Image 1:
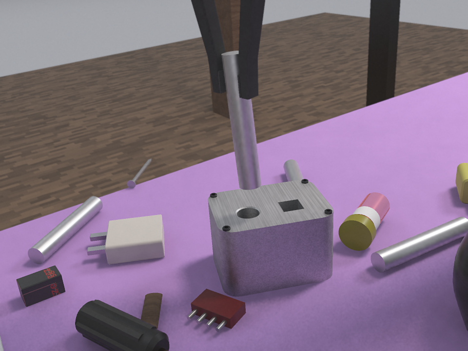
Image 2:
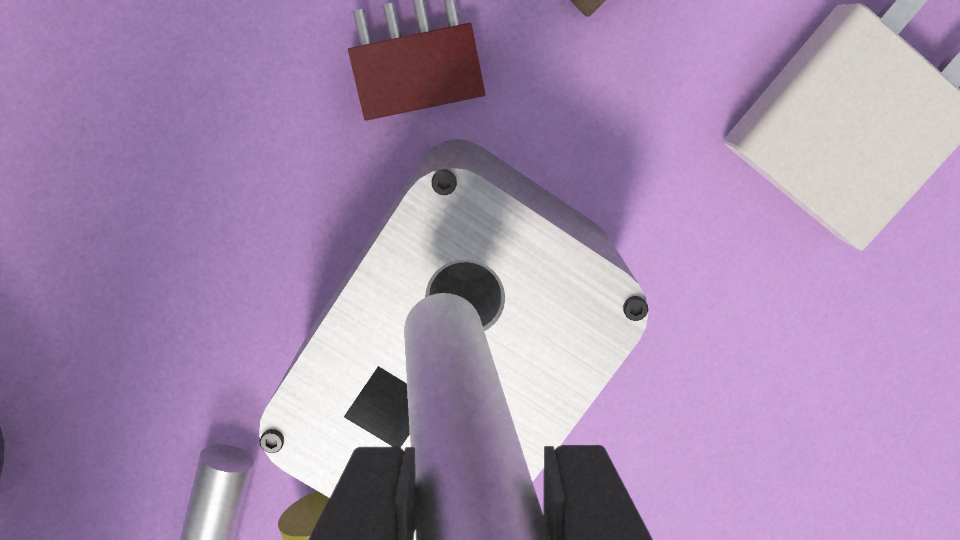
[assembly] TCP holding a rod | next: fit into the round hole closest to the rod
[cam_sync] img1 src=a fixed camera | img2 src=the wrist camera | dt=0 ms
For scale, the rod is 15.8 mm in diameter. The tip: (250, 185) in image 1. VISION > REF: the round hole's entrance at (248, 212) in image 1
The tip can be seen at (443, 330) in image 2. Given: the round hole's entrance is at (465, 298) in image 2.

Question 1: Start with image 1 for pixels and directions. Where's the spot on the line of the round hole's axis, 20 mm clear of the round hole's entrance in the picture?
(246, 187)

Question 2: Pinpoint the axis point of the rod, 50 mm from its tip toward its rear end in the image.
(241, 116)

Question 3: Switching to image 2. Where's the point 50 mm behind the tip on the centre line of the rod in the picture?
(463, 440)

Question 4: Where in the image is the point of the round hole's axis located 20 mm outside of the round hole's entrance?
(463, 326)

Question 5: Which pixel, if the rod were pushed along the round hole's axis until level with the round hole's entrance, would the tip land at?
(446, 297)

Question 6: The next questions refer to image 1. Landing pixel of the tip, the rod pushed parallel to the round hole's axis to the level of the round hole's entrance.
(252, 214)

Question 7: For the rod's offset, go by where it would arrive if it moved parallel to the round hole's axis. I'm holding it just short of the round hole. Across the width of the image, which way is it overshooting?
To the right.

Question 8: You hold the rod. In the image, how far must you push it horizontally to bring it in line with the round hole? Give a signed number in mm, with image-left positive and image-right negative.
+3 mm

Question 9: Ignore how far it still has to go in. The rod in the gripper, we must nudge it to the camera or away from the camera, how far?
Away from the camera, 3 mm.

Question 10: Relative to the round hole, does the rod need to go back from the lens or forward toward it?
Back from the lens, 3 mm.

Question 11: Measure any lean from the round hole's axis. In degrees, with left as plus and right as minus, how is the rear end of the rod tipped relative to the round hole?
+4°

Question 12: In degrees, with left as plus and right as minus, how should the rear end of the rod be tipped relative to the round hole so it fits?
-4°

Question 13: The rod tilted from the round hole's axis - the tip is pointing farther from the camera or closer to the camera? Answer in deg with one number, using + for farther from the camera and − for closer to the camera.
-4

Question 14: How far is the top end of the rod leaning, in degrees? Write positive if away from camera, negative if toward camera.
+4°
